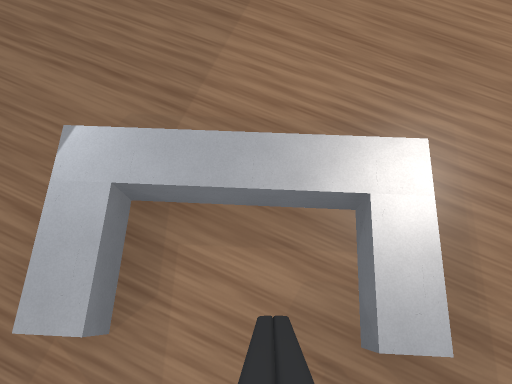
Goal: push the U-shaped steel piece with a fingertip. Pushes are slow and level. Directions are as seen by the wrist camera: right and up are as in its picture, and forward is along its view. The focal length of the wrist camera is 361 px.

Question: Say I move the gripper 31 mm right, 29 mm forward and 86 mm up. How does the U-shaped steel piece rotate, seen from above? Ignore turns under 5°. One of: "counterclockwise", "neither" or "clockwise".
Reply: counterclockwise

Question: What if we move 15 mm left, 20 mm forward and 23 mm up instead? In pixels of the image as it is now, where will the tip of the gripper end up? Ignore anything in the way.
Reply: (237, 260)
